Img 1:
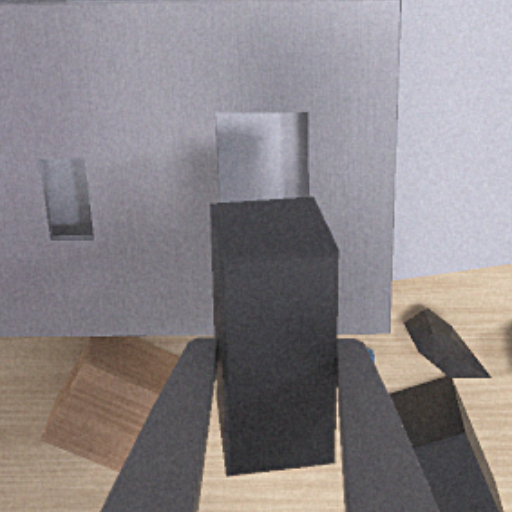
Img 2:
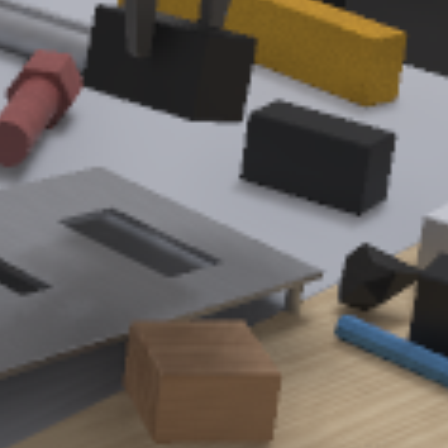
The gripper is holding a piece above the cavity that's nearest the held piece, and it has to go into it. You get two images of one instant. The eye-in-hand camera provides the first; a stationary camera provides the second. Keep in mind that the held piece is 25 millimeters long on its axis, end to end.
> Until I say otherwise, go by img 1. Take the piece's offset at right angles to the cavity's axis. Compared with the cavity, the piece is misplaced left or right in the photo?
Right

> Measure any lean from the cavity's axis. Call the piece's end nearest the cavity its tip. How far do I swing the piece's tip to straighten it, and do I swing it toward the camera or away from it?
6°, toward the camera

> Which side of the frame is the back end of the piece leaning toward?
Right
